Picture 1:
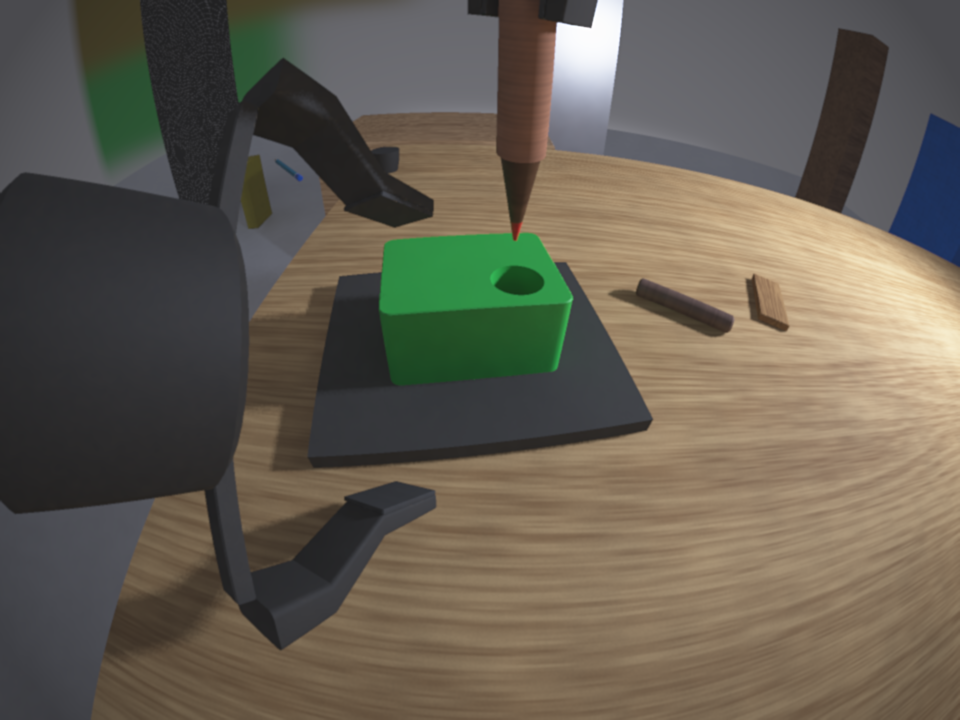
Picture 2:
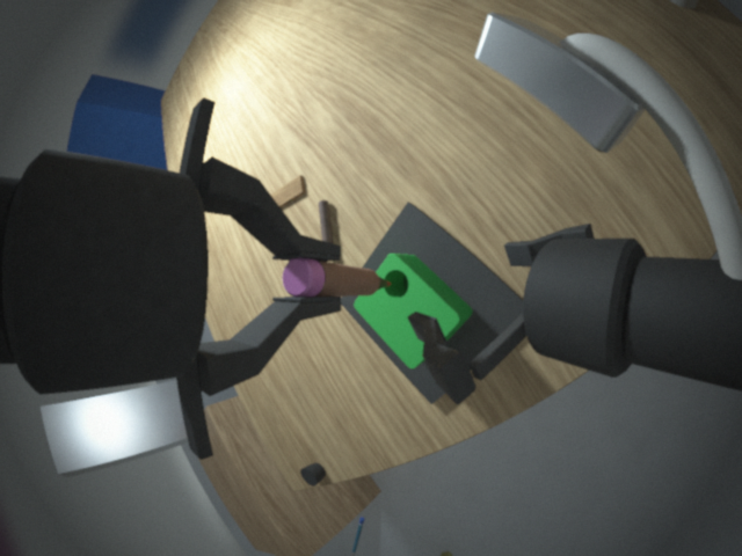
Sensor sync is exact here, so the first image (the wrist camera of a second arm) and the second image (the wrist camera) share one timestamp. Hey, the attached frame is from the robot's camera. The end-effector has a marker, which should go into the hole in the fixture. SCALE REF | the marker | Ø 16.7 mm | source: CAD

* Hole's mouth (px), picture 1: (517, 279)
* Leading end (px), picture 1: (514, 239)
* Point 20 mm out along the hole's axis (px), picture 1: (521, 239)
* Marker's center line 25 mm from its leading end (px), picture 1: (518, 184)
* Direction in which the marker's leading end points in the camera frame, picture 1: [0.01, 0.60, 0.80]
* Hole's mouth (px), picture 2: (395, 284)
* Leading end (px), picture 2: (389, 283)
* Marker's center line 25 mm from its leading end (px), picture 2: (375, 282)
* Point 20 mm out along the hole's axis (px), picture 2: (383, 285)
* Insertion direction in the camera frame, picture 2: [0.55, -0.04, 0.84]
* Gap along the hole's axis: 22.8 mm
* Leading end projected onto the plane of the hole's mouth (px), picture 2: (403, 282)
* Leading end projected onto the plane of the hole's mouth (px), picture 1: (510, 287)

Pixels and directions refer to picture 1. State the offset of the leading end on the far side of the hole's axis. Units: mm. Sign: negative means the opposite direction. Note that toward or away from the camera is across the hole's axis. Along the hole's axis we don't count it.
-6.7

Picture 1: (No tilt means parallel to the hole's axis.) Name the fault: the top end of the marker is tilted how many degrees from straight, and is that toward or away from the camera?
9 degrees toward the camera

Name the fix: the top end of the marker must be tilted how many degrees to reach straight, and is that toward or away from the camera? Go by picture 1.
9 degrees away from the camera

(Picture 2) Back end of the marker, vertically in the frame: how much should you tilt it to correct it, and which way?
4°, down
